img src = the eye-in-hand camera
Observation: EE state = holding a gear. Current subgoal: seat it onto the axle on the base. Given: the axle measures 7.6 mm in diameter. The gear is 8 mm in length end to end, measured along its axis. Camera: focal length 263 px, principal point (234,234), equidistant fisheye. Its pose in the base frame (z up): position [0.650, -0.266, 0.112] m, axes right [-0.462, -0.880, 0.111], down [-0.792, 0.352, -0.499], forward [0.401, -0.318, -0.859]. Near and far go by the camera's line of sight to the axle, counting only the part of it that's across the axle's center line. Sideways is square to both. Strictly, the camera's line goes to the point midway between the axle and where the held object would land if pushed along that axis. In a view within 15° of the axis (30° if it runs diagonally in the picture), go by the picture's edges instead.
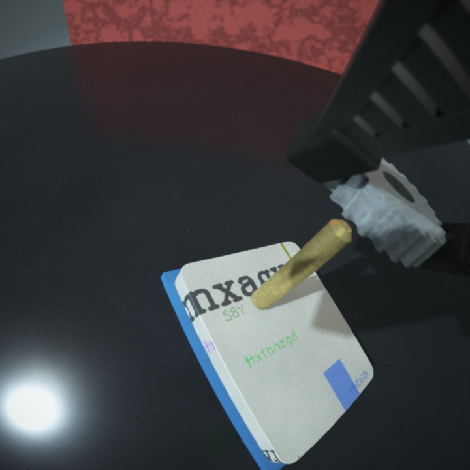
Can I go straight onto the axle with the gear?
No. Swing the gear's tail end 3.5° toward the bottom of the picture and 2.8° further from the camera, pivoting on its leading end. Move the gear 2.4 mm toward the top of the picture and 3.4 mm further from the camera. Then slide it straight on.
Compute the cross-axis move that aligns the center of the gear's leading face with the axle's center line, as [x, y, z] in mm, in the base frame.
[3.0, -2.6, -1.1]
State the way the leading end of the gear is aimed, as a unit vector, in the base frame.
[-0.05, 0.34, -0.94]
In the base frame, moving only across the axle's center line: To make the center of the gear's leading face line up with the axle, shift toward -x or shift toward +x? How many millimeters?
+x, 3.0 mm
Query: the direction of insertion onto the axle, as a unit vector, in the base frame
[0.00, 0.40, -0.92]
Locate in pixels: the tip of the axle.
(346,226)
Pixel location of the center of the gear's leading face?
(376,210)
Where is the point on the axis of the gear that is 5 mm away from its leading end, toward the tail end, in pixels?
(391,195)
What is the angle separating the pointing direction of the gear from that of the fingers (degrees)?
43.1°
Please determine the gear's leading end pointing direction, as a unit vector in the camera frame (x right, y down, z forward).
[-0.38, 0.63, 0.68]
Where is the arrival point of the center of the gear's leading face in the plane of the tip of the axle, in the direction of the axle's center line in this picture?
(348,237)
